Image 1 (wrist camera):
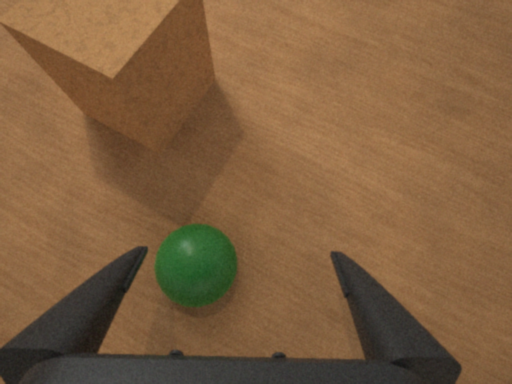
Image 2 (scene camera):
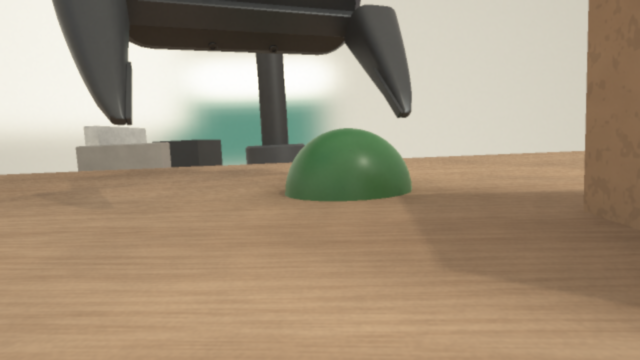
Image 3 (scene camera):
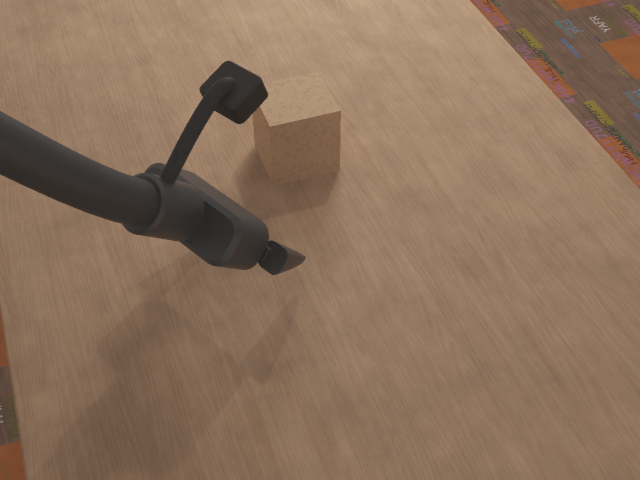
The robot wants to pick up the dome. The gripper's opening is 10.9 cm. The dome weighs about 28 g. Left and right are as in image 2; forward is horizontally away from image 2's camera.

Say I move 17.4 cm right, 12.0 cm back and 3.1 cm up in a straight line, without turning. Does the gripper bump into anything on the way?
Yes
